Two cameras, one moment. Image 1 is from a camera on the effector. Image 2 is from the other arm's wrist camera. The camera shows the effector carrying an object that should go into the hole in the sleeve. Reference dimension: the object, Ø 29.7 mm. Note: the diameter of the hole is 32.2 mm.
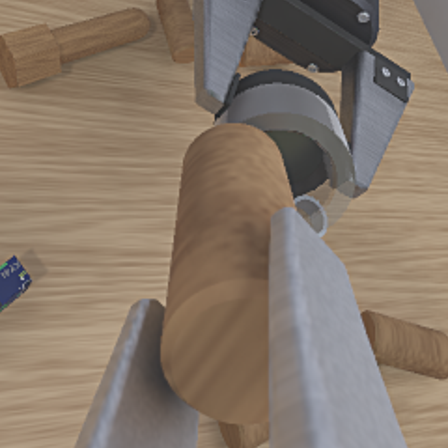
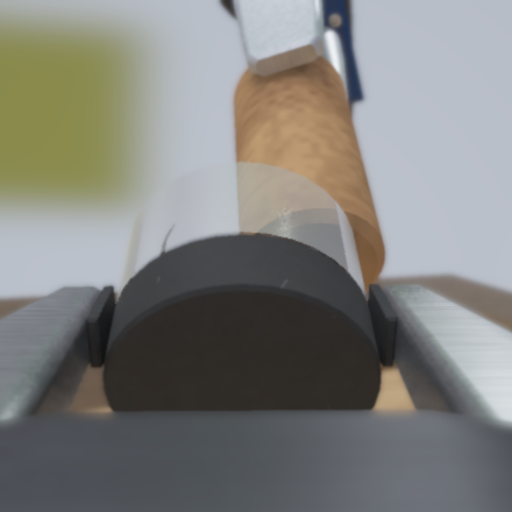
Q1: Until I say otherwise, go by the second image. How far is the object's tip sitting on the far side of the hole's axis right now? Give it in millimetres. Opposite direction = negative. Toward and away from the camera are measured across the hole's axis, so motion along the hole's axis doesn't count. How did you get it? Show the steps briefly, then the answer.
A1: The second image: leading end at (314, 271), hole at (241, 262)
The first image: leading end at (232, 166), hole at (279, 180)
Let g be the gap along the axis, d the offset away from the second image's camera, and s the offset to the right in the second image
s ≈ 14.4 mm
In the second image it looks -1.8 mm out along the axis: 0.62 g - 0.78 d + 0.07 s = -1.8
In the first image it looks -4.5 mm out along the axis: 0.56 g + 0.6 d - 0.57 s = -4.5
Solving: g = 1.5 mm, d = 4.8 mm
=> 4.8
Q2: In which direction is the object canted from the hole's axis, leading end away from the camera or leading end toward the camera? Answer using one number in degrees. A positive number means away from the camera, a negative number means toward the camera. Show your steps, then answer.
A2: Leading end at (314, 271)
50 mm back along its center line: (293, 131)
If it were straight, that would be at (298, 148)
The difference has a component of 18.2 px toward the camera
At about 3.56 px/mm, that's 18.2 / 3.56 = 5.1 mm
Its tail end leans asin(5.1 / 50) = 6° that way, so its leading end points away from the camera
=> 6
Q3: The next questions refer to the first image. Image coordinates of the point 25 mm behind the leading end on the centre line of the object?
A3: (236, 217)
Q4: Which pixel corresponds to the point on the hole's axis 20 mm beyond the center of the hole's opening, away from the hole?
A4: (283, 225)
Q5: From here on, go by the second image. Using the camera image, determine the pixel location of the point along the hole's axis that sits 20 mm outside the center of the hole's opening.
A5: (241, 206)
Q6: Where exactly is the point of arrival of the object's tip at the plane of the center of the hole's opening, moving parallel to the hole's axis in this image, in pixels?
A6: (314, 276)
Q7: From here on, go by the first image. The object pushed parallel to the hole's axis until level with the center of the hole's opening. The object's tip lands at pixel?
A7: (232, 163)
